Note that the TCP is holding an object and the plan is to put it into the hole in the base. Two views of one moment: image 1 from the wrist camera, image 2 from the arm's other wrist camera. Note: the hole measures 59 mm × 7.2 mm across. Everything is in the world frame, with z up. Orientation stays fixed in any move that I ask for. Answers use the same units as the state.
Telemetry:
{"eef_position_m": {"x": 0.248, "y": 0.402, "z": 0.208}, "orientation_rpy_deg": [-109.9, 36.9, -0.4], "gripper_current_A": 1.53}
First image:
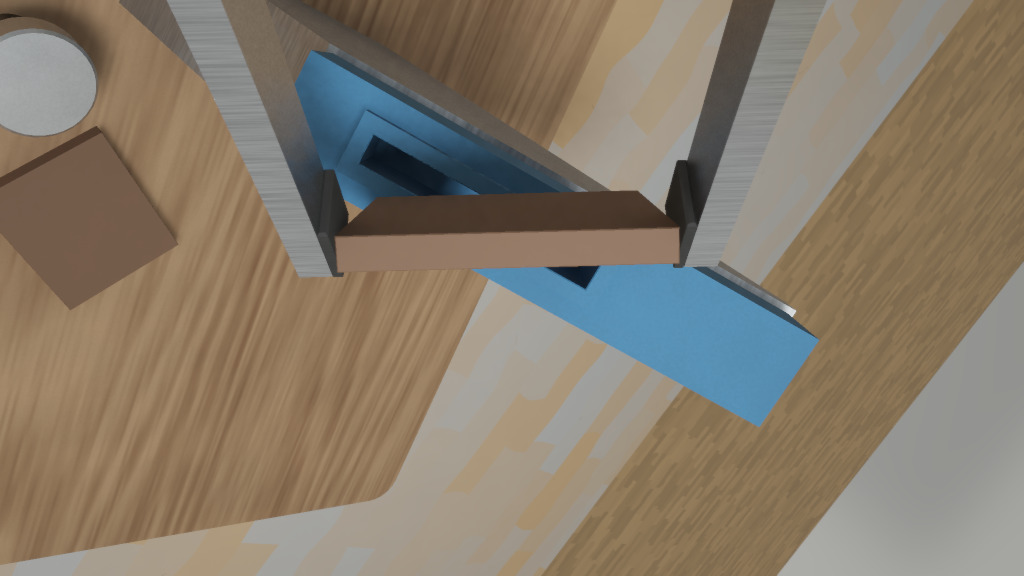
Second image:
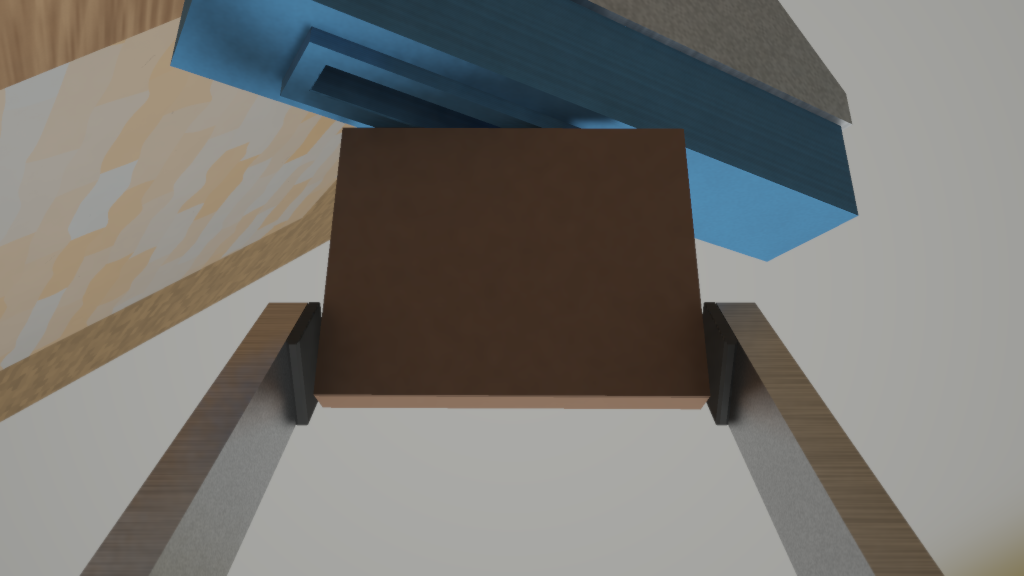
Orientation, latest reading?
[-109.9, 36.9, -0.4]
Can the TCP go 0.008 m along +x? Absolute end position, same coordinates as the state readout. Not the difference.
{"x": 0.256, "y": 0.402, "z": 0.208}
